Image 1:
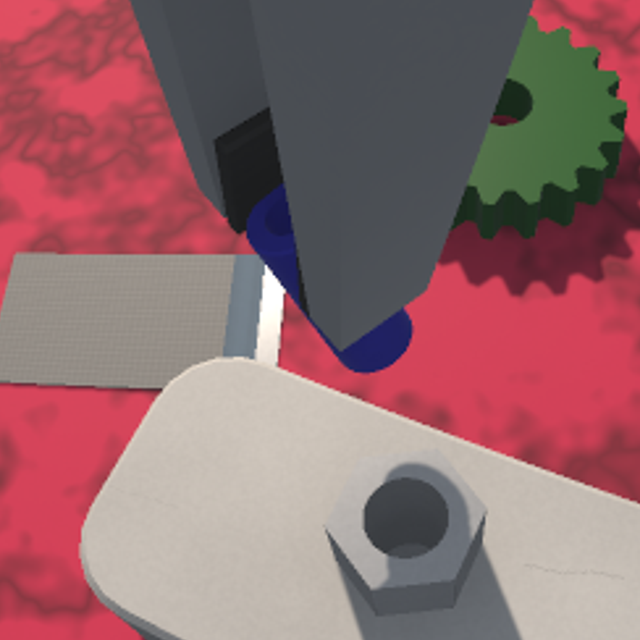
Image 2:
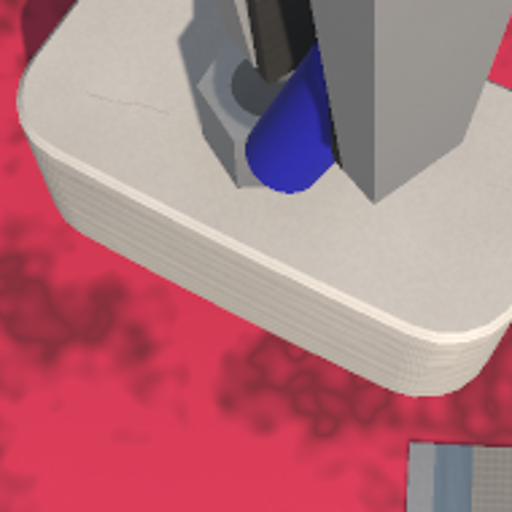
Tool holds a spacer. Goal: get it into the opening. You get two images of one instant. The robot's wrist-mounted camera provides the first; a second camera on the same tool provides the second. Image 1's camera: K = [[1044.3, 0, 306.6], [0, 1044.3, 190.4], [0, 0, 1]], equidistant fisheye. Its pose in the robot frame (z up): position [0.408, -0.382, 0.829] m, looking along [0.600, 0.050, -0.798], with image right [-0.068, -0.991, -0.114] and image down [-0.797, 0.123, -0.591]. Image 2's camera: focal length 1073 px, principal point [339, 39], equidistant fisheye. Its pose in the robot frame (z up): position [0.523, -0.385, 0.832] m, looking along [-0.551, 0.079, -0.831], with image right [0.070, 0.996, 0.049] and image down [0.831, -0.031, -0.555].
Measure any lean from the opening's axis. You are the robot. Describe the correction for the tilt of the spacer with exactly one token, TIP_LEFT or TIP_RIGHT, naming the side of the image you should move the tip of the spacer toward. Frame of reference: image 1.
TIP_LEFT

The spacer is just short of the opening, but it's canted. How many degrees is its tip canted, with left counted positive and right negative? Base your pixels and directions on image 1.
-17°

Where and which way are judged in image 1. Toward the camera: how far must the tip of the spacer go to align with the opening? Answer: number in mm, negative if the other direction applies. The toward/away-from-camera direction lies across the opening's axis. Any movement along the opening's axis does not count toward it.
17.6

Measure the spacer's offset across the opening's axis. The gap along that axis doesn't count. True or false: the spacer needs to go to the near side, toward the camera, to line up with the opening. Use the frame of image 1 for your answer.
True

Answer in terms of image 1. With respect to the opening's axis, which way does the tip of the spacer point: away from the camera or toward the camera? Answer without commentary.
Toward

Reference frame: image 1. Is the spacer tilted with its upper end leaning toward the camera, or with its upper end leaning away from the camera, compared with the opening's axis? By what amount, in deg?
Away, 6 degrees

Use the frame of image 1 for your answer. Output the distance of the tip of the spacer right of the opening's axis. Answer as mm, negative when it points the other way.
-1.4

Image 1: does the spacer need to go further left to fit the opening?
no
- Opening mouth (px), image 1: [405, 517]
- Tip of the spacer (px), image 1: [373, 337]
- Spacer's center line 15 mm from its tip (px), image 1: [322, 263]
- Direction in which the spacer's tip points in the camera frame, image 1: [0.40, 0.61, 0.68]
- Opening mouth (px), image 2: [269, 84]
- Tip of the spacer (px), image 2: [285, 154]
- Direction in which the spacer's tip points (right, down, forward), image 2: [-0.34, 0.45, 0.83]
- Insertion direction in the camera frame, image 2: [-0.05, 0.55, 0.83]
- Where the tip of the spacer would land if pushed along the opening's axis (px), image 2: [284, 203]
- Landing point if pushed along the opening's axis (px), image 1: [379, 387]

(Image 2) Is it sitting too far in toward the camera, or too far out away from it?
Too far in toward the camera

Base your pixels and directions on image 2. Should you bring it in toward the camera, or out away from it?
Out away from it

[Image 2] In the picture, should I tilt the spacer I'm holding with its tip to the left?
No

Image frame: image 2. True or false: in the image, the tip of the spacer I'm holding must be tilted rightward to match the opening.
True

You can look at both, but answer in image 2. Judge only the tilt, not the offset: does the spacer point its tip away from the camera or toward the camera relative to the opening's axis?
Away

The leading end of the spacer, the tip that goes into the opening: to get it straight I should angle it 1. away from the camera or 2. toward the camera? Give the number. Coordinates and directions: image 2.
2
